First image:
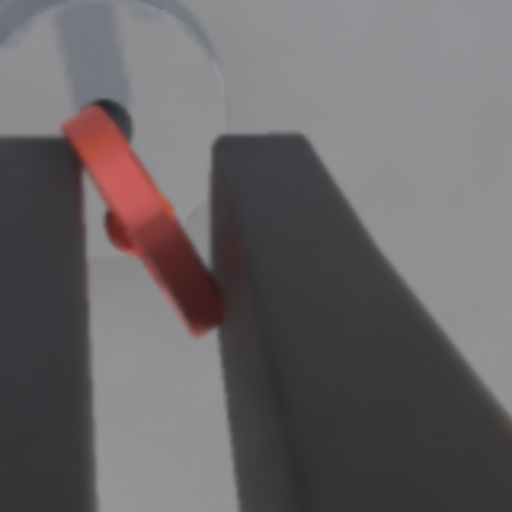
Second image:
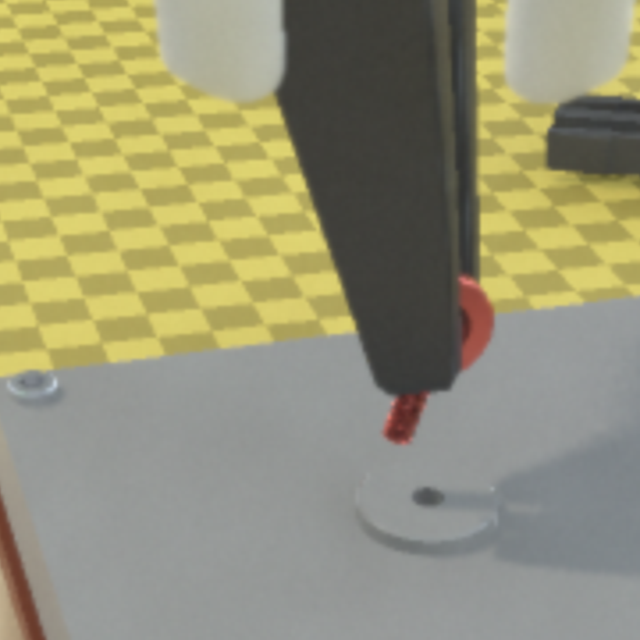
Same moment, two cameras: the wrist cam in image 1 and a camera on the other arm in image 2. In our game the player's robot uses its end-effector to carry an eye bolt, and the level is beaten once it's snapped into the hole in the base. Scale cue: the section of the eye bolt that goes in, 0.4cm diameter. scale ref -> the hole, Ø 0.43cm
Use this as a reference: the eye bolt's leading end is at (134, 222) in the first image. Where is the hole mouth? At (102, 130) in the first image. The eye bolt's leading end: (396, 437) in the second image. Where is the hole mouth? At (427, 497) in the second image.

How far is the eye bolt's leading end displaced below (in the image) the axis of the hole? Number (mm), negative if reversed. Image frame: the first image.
4.4

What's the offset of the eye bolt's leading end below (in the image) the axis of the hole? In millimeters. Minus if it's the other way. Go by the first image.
4.4

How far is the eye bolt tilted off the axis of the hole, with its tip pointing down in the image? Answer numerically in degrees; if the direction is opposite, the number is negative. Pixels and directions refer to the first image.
14

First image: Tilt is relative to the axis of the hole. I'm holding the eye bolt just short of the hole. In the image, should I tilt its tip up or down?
Up

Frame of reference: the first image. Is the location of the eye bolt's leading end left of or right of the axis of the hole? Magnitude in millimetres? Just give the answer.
0.2 mm right

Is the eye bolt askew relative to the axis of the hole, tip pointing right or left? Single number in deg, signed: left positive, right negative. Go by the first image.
-12

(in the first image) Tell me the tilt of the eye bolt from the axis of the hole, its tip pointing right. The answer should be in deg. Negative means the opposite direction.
12
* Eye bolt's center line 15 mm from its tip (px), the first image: (144, 220)
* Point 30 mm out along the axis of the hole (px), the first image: (235, 237)
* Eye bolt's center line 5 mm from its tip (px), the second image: (409, 402)
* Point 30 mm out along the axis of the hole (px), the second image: (440, 288)
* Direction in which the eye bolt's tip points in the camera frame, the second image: [-0.32, 0.84, 0.44]
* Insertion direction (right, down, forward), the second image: [-0.03, 0.81, 0.59]
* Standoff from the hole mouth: 8.2 mm
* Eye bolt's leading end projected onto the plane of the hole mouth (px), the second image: (393, 492)
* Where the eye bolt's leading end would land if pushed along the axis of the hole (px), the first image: (104, 194)
